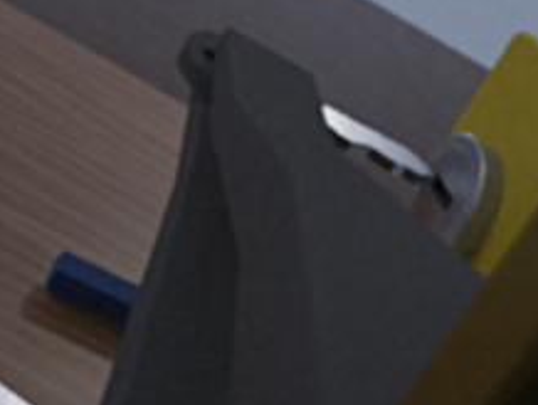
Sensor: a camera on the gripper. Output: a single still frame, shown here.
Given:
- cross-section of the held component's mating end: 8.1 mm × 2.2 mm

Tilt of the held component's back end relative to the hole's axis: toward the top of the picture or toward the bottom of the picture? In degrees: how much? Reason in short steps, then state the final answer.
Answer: Tip at [425, 176]
30 mm back along its center line: [270, 96]
If it were straight, that would be at [270, 95]
The difference has a component of 1.0 px toward the bottom of the picture
At about 6.42 px/mm, that's 1.0 / 6.42 = 0.2 mm
Its back end leans asin(0.2 / 30) = 0° that way
Answer: 0 deg
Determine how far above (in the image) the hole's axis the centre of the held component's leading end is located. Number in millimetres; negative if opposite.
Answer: 1.1
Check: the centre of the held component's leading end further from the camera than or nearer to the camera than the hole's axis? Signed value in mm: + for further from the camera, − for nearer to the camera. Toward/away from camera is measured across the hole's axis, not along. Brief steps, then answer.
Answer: Tip at [425, 176], hole at [441, 192]
Gap along the axis ≈ 1.7 mm
Pushed straight in, it lands at [434, 180]
Its miss has a component of 11.4 px further from the camera
Scale that way ≈ 3.15 px/mm
Offset = 11.4 / 3.15 = 3.6 mm
Answer: 3.6
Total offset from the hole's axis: 3.8 mm
